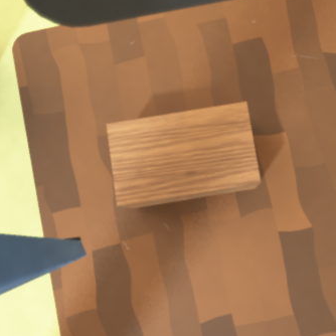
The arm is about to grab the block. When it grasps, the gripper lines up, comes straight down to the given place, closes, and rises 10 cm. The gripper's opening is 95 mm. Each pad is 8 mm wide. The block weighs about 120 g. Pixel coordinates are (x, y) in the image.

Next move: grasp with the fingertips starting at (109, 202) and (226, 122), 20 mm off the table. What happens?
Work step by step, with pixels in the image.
Way in: a finger hits the block at (230, 117).
Answer: A finger hits the block on the way in.
